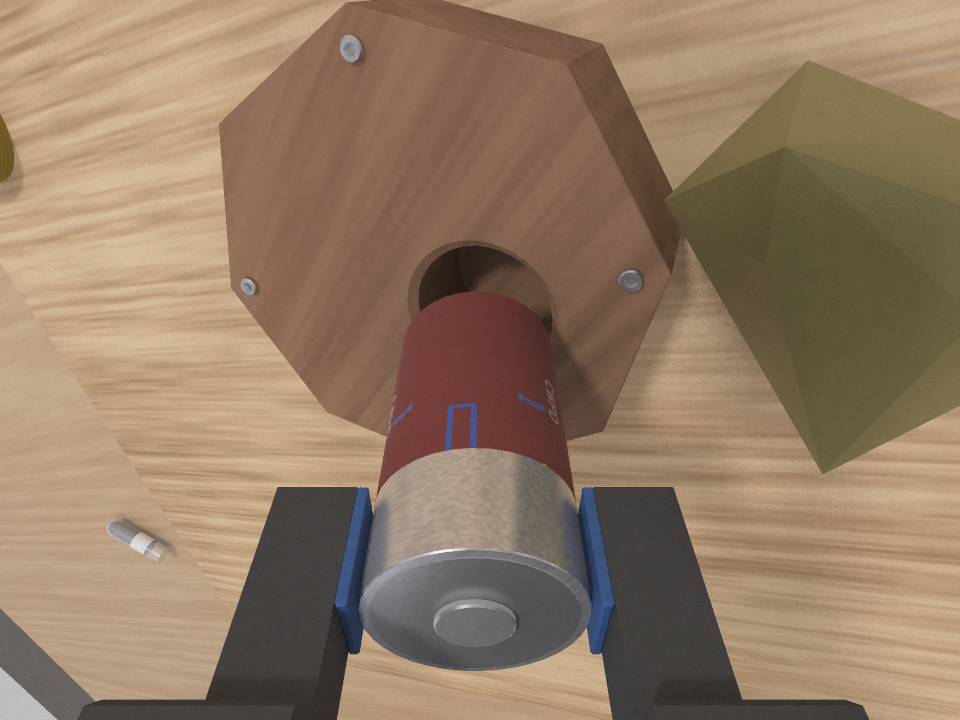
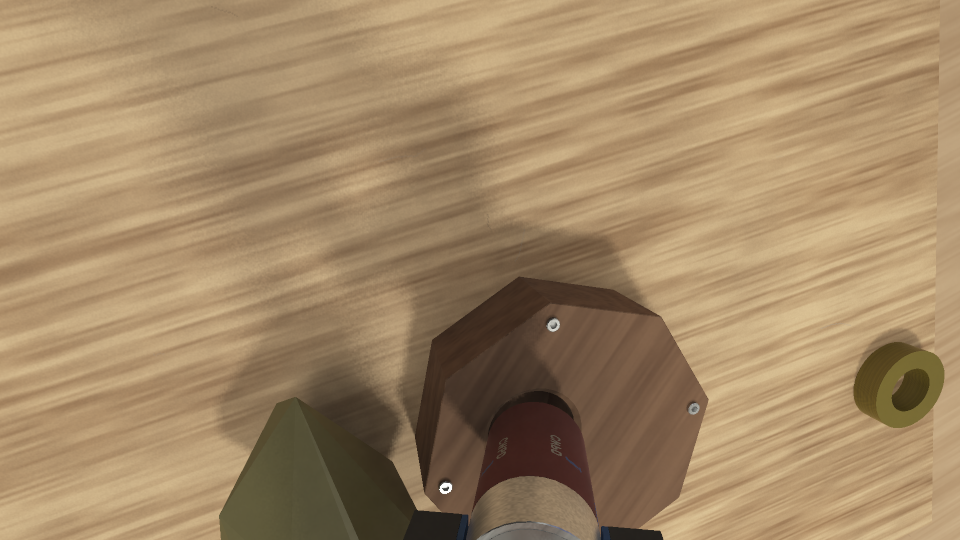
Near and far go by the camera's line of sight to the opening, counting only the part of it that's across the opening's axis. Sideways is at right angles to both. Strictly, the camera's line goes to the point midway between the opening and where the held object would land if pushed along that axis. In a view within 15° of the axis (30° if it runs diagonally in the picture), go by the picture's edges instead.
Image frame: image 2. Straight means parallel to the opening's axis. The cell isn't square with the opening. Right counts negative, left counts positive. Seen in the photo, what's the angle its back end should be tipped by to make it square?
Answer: -15°
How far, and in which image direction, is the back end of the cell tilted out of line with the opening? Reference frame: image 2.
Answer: 15° to the left
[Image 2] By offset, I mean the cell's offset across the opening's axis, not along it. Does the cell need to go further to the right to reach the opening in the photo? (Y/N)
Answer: Y
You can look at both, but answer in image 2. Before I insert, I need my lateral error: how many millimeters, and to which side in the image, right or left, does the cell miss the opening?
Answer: 1.4 mm, left
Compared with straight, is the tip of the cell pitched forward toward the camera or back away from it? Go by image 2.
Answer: The tip is pitched back away from the camera.
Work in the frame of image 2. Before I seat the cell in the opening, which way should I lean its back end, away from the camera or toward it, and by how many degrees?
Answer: Away from the camera, by 14 degrees.
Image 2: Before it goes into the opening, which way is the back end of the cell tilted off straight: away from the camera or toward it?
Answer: The back end is tilted 14° toward the camera.
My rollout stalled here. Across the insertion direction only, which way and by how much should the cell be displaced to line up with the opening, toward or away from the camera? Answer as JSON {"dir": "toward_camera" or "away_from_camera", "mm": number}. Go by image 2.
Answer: {"dir": "away_from_camera", "mm": 4.2}
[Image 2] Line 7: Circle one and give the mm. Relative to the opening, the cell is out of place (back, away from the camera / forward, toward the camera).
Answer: Forward, toward the camera, 4.2 mm
